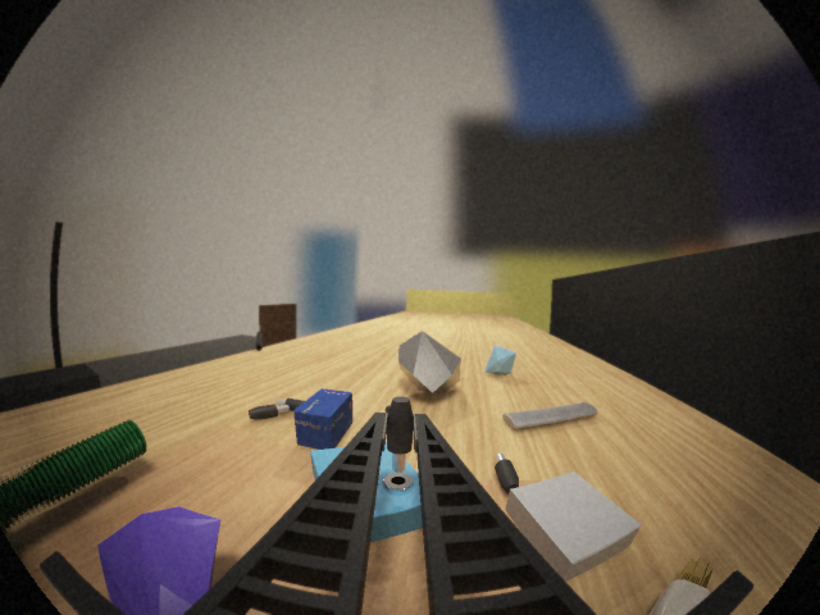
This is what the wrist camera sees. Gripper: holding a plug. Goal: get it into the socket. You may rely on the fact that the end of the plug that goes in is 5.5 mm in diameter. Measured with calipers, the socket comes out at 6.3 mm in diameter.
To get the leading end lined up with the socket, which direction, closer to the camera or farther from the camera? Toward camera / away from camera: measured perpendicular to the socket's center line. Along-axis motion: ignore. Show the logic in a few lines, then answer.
Leading end at (398, 469), socket at (398, 480)
Gap along the axis ≈ 7.7 mm
Pushed straight in, it lands at (398, 483)
Its miss has a component of 3.2 px closer to the camera
Scale that way ≈ 1.35 px/mm
Offset = 3.2 / 1.35 = 2.4 mm
Answer: Farther

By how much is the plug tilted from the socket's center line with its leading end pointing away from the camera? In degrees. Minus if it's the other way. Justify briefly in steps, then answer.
If it were straight, the plug would be seen about 55° from end-on
It's seen about 55° from end-on
Its top leans 55 - 55 = 0°
Answer: 0
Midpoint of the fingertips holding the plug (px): (400, 419)
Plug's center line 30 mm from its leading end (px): (400, 405)
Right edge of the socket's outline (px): (405, 480)
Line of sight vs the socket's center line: 53°
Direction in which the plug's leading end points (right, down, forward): [-0.04, 1.00, 0.05]
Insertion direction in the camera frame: [-0.04, 1.00, 0.05]
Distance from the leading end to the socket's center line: 2.4 mm
